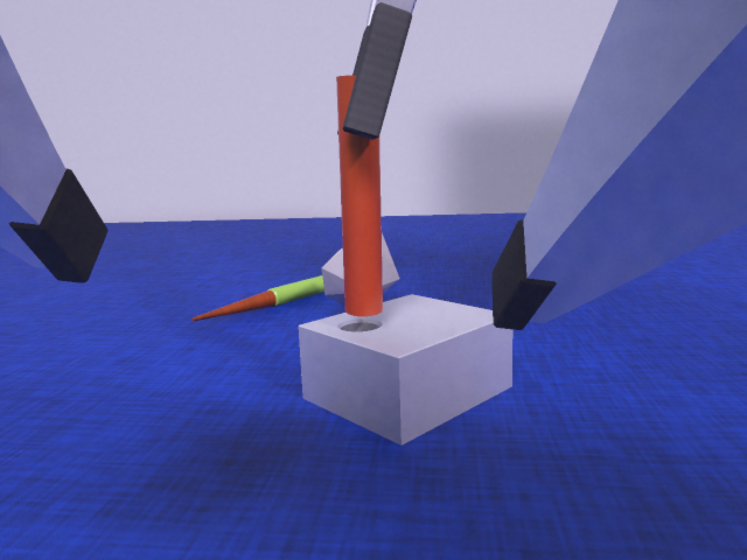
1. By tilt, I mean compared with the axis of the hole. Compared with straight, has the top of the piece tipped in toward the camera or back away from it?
It has tipped 4 degrees in toward the camera.
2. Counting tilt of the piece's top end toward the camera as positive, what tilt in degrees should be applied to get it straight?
-4°
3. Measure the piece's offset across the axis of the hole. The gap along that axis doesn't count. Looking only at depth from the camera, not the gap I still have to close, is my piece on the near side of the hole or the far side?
It's on the near side.
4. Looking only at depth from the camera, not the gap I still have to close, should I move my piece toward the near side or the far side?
Toward the far side.
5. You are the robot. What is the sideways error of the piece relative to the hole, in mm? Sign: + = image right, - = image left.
+1 mm
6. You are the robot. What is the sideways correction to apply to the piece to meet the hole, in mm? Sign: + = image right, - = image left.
-1 mm
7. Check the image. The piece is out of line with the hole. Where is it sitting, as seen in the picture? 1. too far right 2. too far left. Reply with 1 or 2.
1
